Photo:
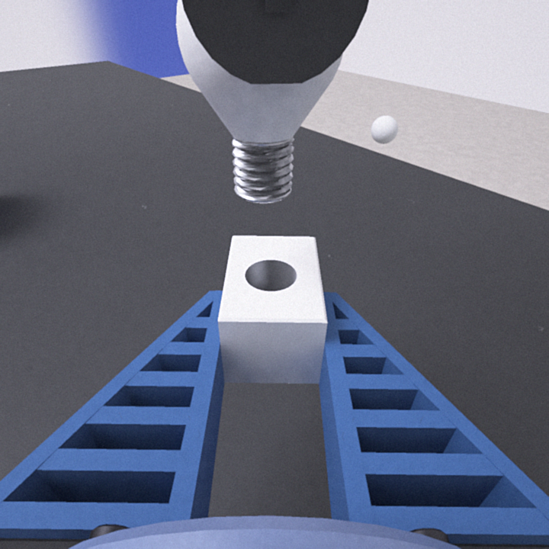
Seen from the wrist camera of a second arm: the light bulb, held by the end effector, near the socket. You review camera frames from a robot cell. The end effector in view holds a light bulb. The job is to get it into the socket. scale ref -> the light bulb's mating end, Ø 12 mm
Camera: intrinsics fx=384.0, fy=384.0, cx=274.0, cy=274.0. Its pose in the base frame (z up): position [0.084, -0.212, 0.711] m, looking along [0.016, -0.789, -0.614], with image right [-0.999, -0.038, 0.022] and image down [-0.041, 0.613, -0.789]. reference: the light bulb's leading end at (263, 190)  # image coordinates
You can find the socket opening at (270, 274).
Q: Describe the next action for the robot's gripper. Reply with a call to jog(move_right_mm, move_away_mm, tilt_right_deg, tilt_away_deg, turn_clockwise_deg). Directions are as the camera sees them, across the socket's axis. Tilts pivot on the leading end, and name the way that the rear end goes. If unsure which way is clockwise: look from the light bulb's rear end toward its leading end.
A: jog(1.7, -1.1, 0, 0, 0)
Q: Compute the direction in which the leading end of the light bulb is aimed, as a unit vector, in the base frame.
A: [-0.01, 0.00, -1.00]
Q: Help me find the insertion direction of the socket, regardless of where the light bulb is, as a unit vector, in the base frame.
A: [-0.01, 0.00, -1.00]
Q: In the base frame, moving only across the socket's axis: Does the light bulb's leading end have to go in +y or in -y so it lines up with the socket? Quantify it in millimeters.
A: +y, 1 mm
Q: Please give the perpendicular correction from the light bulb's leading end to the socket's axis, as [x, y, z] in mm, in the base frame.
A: [-1.8, 1.0, 0.0]
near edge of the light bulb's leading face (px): (262, 203)
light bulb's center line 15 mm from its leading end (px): (262, 115)
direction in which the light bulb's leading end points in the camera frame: [-0.01, 0.79, 0.61]
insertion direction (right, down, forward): [-0.01, 0.79, 0.61]
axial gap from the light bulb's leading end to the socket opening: 21 mm
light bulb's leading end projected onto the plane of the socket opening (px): (263, 271)
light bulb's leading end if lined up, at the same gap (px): (271, 193)
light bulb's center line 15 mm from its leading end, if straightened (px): (262, 115)
